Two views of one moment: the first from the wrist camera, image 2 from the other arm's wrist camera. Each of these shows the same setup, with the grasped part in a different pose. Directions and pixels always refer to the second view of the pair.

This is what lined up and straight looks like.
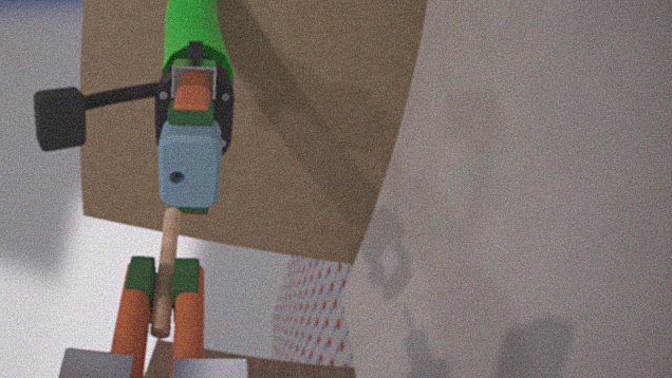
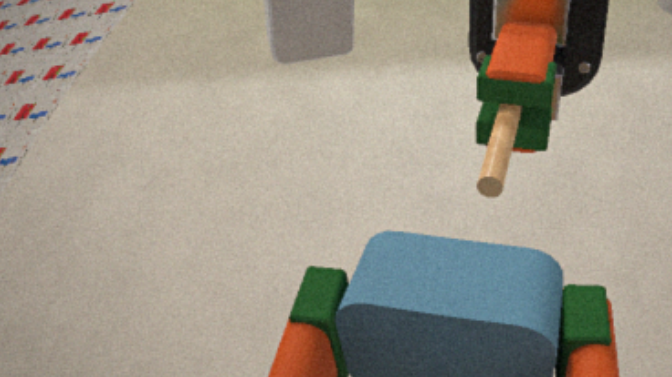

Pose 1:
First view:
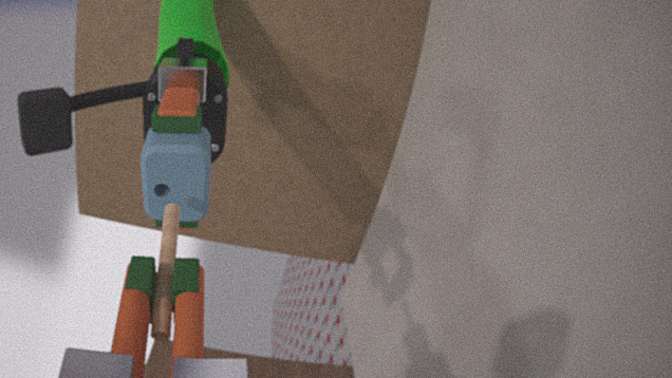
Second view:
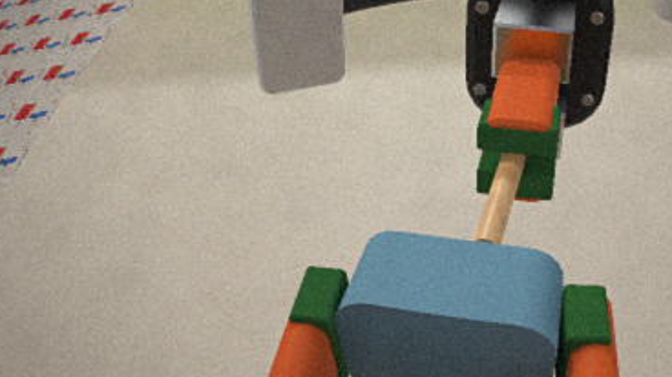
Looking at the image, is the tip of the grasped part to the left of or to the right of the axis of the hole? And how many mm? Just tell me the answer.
Right, 2.5 mm

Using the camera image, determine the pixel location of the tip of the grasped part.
[485, 249]

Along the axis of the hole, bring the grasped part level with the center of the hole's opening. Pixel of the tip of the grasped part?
[477, 283]

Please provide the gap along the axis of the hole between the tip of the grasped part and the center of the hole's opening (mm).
11.0 mm

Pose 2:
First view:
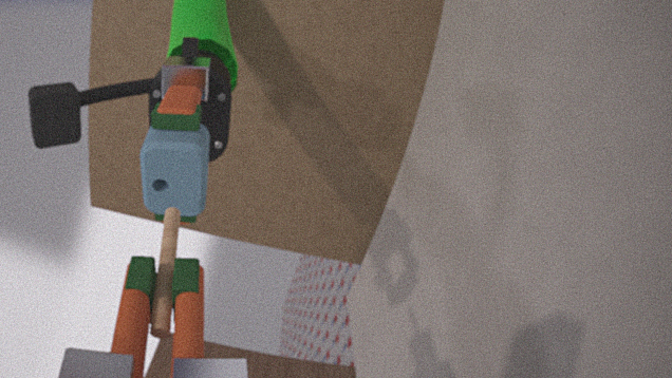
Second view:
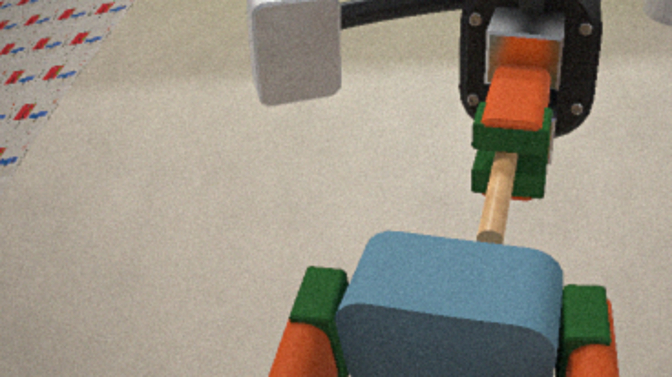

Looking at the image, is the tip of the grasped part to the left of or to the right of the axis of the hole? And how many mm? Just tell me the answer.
Right, 3.1 mm

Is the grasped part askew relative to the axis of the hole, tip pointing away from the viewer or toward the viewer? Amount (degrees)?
Toward, 3.0°

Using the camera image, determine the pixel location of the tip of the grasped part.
[489, 240]

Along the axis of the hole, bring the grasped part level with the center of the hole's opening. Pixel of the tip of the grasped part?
[478, 290]

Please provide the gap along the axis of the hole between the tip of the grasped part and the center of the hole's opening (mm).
16.8 mm
